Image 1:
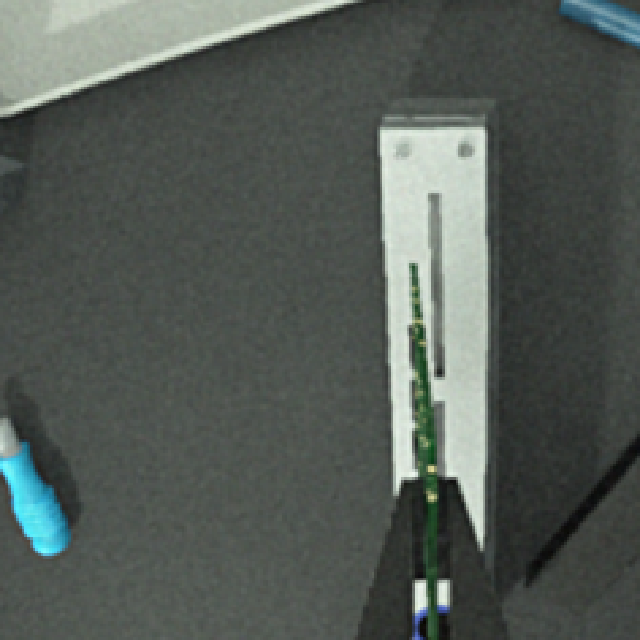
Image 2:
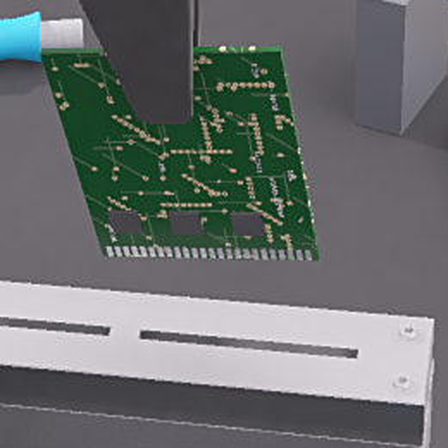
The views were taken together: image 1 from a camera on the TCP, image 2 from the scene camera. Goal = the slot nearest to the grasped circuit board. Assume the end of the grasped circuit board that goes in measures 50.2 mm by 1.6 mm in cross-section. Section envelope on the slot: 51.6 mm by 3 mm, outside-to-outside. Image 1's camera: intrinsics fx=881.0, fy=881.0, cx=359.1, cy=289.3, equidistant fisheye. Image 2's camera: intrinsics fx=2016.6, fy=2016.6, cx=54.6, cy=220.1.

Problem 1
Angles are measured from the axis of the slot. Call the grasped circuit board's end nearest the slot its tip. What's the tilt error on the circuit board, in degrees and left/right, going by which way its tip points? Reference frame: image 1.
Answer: 6° left
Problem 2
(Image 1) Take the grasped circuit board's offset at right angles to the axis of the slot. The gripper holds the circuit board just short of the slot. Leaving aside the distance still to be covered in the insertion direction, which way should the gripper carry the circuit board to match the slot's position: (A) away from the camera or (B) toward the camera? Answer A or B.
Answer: B
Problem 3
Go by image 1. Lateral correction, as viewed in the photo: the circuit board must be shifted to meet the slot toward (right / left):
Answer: Right
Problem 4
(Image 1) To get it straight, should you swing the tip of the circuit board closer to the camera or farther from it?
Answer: farther
